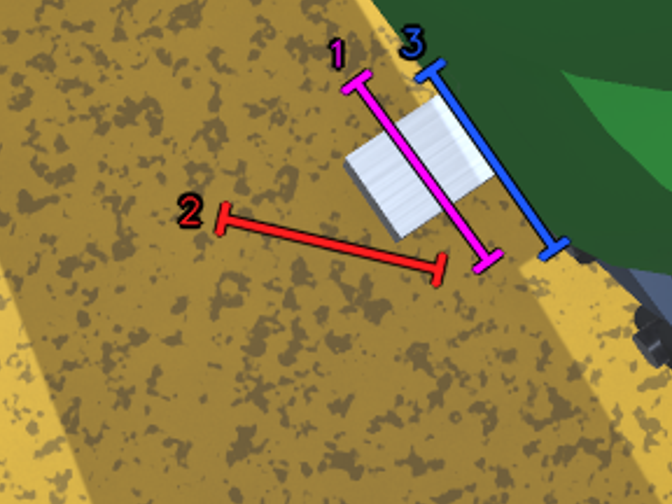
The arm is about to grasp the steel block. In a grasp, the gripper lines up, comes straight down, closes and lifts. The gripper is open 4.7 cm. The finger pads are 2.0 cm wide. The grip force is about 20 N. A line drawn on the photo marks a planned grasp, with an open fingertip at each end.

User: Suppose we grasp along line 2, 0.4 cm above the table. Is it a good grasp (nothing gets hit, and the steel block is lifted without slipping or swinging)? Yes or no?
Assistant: No
